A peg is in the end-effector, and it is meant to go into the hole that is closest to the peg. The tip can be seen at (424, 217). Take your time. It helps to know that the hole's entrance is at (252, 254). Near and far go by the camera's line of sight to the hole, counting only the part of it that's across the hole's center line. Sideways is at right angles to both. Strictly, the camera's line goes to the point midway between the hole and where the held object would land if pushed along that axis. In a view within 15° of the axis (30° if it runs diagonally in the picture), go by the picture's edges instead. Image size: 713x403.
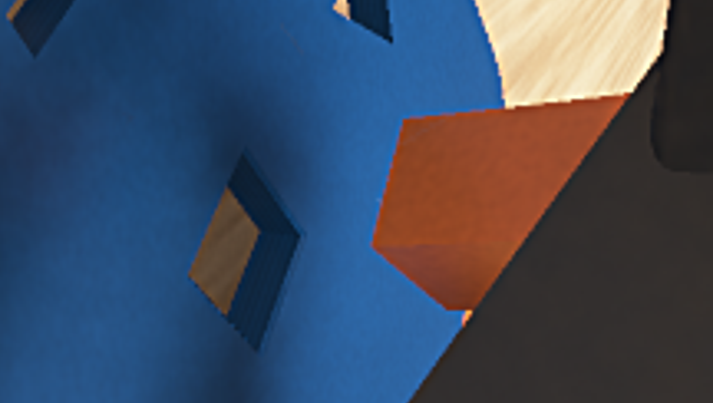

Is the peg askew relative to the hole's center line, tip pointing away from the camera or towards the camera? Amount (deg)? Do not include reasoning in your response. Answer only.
Away, 8°
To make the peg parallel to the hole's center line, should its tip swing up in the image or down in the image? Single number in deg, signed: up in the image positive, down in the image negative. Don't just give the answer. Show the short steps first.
Tip at (424, 217)
10 mm back along its center line: (561, 208)
If it were straight, that would be at (570, 224)
The difference has a component of 15.7 px up in the image
At about 16.01 px/mm, that's 15.7 / 16.01 = 1.0 mm
Its tail end leans asin(1.0 / 10) = 6° that way, so its tip points down in the image
Answer: 6
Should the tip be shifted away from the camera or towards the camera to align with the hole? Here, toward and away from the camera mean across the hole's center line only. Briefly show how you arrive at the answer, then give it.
Tip at (424, 217), hole at (252, 254)
Gap along the axis ≈ 12.9 mm
Pushed straight in, it lands at (263, 202)
Its miss has a component of 7.7 px away from the camera
Scale that way ≈ 7.9 px/mm
Offset = 7.7 / 7.9 = 1.0 mm
Answer: Towards
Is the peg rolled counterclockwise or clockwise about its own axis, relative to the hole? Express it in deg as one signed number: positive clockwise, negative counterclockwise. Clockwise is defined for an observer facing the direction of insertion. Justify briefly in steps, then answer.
Across its tip, its midline runs from (411, 280) to (438, 157)
Matched to the hole, that would run from (406, 277) to (442, 161)
So it's rolled about 6° counterclockwise
Answer: -6
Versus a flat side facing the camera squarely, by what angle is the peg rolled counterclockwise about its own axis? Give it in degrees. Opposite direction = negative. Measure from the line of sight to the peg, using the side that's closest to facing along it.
-31
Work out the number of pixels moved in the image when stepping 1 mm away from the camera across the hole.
8.0
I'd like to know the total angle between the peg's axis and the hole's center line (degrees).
10°
